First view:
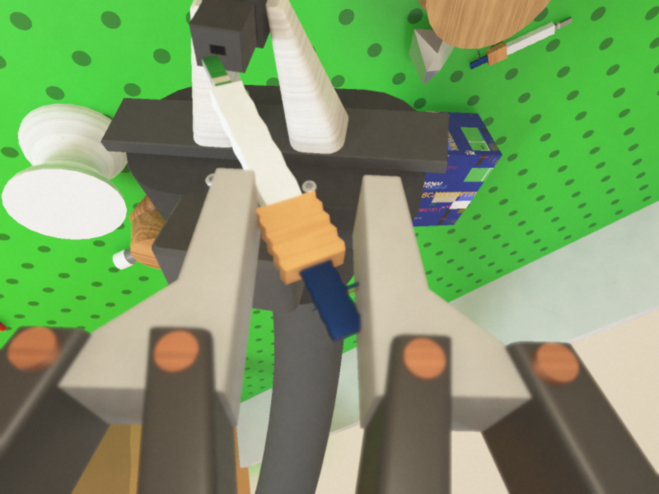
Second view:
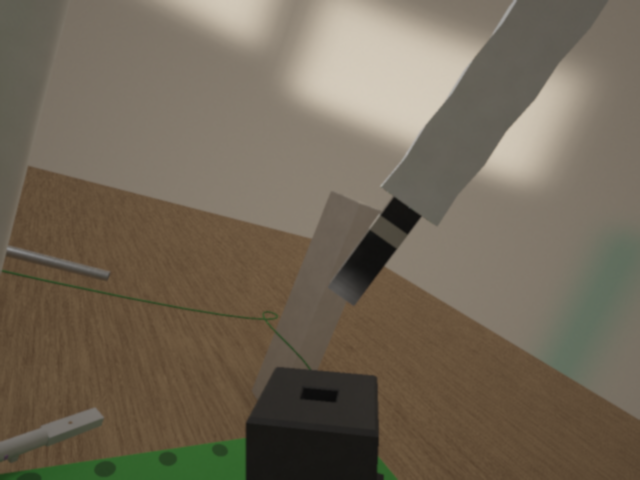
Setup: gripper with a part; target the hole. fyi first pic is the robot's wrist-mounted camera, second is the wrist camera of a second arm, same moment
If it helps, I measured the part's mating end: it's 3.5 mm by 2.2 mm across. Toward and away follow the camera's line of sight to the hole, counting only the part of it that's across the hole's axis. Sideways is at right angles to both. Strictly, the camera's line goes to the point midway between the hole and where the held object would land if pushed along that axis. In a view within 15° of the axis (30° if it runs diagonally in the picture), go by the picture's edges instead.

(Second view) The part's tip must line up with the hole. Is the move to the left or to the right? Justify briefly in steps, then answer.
Leading end at [341, 294], hole at [319, 393]
Gap along the axis ≈ 9.7 mm
Pushed straight in, it lands at [338, 376]
Its miss has a component of 18.3 px to the right
Scale that way ≈ 9.14 px/mm
Offset = 18.3 / 9.14 = 2.0 mm
=> Left
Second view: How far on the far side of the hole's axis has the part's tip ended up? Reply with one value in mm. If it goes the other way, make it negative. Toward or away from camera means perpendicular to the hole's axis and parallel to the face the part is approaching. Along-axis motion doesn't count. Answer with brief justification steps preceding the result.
The second view: leading end at [341, 294], hole at [319, 393]
The first view: leading end at [210, 60], hole at [217, 50]
Let g be the gap along the axis, d the offset away from the second view's camera, and s the offset to the right in the second view
s ≈ 2.0 mm
In the second view it looks 10.3 mm out along the axis: 0.87 g + 0.5 d - 0.01 s = 10.3
In the first view it looks 2.7 mm out along the axis: 0.62 g - 0.65 d - 0.45 s = 2.7
Solving: g = 9.7 mm, d = 3.7 mm
=> 3.7
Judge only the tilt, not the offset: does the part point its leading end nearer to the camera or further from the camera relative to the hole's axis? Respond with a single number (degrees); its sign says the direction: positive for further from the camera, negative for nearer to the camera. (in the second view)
4
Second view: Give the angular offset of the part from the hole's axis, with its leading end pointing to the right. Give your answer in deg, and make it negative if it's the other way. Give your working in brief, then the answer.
Leading end at [341, 294]
30 mm back along its center line: [521, 51]
If it were straight, that would be at [352, 1]
The difference has a component of 168.5 px to the right
At about 10.31 px/mm, that's 168.5 / 10.31 = 16.3 mm
Its tail end leans asin(16.3 / 30) = 33° that way, so its leading end points to the left
=> -33
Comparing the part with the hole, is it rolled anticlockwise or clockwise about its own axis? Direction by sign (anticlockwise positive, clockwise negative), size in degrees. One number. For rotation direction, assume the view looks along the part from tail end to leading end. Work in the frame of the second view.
1
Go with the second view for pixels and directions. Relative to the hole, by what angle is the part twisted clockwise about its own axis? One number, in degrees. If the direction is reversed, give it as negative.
-1
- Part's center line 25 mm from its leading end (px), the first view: [247, 134]
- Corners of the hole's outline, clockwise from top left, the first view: [209, 44], [224, 47], [225, 56], [210, 53]
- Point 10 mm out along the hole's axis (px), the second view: [322, 301]
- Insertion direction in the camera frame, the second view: [-0.03, 0.99, 0.14]
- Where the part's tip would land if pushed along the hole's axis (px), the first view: [222, 35]
